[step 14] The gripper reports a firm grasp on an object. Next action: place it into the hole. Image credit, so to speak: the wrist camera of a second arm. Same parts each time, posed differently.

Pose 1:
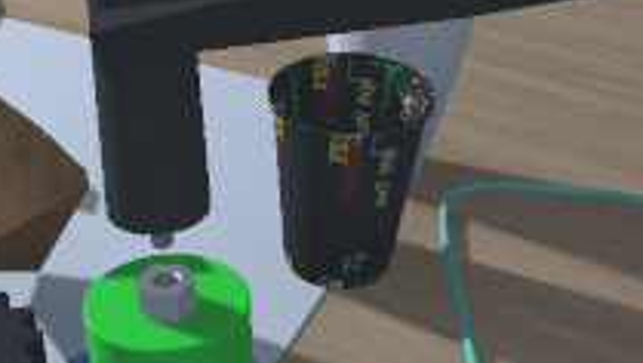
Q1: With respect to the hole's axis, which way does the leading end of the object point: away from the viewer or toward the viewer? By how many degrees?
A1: 0 degrees
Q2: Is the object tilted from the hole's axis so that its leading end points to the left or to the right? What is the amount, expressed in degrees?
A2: 0 degrees
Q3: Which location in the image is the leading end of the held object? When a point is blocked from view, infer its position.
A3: (162, 243)
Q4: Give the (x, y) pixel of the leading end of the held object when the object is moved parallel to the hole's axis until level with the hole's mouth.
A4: (165, 279)
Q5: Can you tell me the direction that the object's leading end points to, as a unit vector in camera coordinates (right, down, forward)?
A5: [0.07, 0.83, 0.55]

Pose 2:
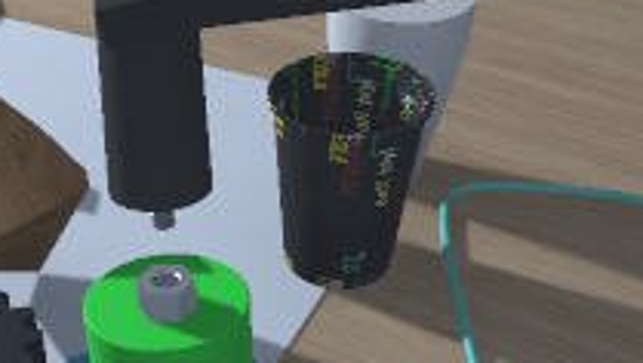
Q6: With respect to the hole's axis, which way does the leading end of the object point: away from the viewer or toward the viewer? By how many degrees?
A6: Toward, 3 degrees
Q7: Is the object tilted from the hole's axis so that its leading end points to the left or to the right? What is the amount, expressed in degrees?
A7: 0 degrees
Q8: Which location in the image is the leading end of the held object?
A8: (163, 225)
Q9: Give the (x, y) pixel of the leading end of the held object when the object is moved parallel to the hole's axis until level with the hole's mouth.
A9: (167, 270)
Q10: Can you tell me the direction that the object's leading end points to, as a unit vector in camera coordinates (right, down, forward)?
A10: [0.07, 0.86, 0.50]
